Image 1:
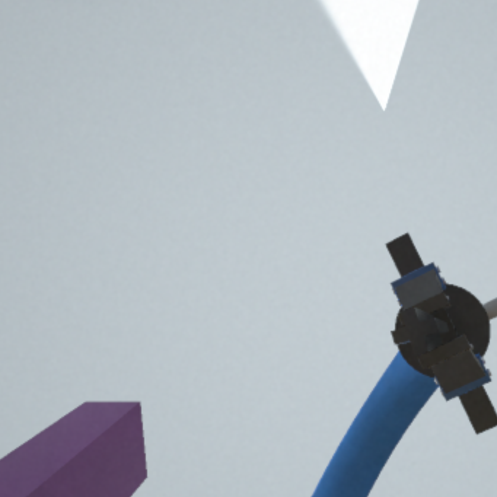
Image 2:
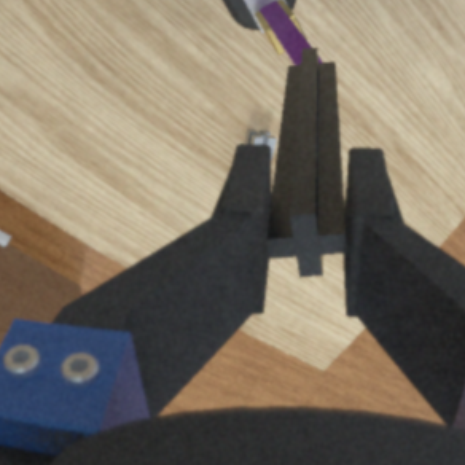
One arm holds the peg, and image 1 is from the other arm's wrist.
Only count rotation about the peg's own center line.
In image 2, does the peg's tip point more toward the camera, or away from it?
Away

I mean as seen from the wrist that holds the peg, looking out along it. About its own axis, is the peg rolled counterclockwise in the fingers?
Yes

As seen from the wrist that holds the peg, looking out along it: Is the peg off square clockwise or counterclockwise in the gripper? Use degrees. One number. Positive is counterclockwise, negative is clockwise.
8

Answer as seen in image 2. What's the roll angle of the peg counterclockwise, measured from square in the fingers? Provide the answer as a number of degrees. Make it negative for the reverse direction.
8

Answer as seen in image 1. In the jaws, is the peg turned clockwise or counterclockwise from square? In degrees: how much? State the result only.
8° clockwise
